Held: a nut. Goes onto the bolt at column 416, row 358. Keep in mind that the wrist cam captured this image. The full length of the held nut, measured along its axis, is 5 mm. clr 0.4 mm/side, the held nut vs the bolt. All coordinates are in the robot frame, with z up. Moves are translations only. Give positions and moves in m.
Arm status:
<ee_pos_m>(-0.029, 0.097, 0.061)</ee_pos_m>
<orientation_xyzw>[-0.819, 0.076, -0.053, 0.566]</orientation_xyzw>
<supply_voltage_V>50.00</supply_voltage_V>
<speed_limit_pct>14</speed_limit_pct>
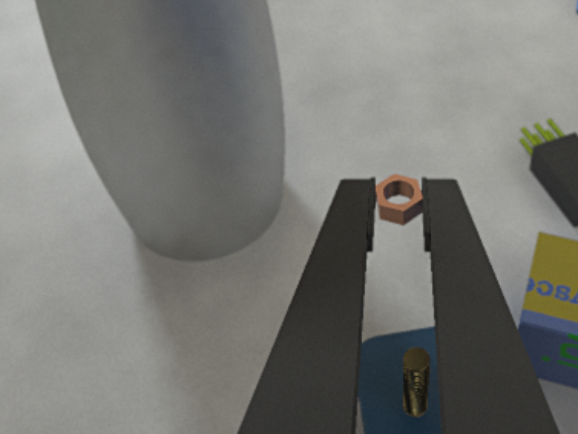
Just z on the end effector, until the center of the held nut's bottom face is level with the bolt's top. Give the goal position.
(-0.029, 0.097, 0.041)
